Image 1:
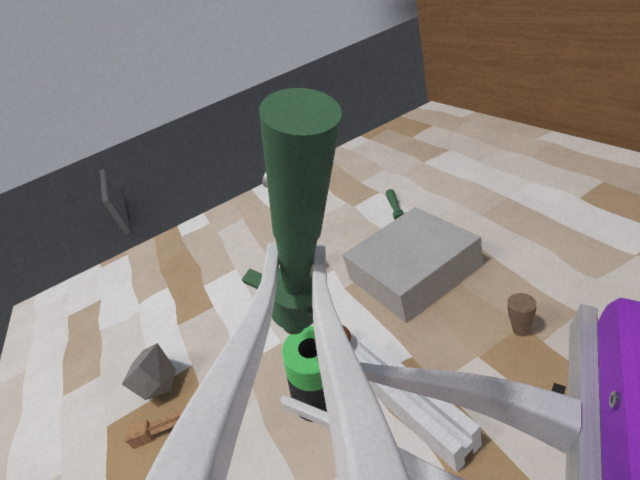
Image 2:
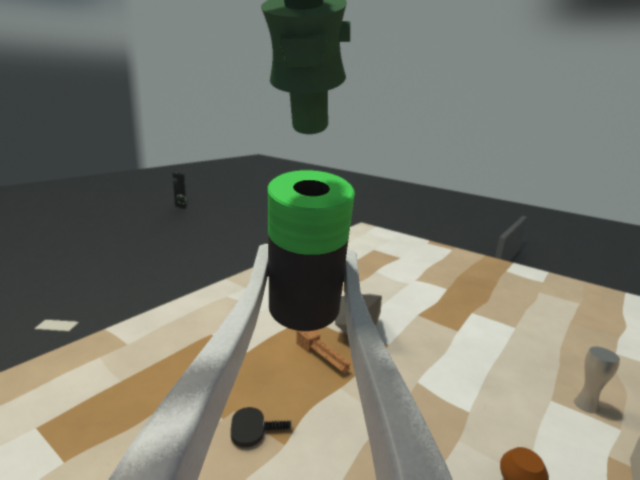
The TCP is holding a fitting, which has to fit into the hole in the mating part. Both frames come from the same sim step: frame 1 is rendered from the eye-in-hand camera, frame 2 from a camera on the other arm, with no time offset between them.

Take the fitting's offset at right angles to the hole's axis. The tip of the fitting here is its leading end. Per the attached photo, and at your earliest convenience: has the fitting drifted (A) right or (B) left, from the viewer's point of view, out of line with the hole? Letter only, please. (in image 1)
B
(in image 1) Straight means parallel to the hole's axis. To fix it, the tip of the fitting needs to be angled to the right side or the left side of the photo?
It needs to be angled to the right side.
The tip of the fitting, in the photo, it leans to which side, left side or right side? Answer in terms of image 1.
left
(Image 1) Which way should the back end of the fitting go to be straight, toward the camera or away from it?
Away from the camera, by 10°.
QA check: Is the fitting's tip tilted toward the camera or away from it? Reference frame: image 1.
The tip is tilted 10° away from the camera.
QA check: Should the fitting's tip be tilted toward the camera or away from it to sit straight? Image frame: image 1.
The tip should be tilted 10° toward the camera.
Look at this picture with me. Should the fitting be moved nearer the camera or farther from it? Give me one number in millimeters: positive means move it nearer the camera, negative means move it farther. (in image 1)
+1.4 mm
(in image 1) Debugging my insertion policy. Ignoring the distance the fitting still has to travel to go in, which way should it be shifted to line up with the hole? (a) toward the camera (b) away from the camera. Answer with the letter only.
a
